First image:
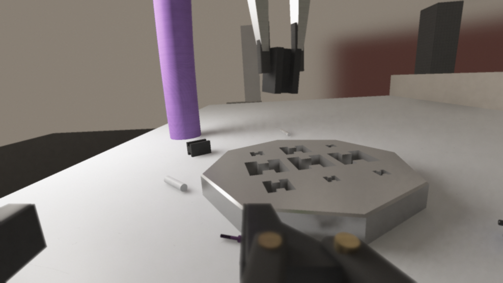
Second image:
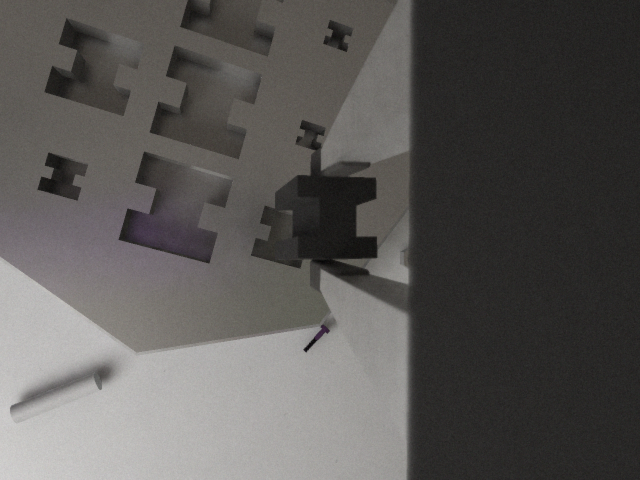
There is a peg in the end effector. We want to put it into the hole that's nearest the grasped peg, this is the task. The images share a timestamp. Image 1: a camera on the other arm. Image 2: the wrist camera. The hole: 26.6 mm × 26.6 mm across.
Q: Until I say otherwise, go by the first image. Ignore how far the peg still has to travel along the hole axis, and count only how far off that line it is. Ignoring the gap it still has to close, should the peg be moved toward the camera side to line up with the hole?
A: Yes

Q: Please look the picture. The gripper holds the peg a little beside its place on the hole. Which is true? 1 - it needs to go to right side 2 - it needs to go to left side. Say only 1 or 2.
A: 2

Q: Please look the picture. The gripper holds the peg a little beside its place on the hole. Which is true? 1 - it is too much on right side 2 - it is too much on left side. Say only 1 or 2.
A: 1

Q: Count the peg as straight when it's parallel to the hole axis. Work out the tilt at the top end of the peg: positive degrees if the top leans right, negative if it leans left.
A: +5°

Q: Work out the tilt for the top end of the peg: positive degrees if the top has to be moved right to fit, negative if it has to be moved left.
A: -5°
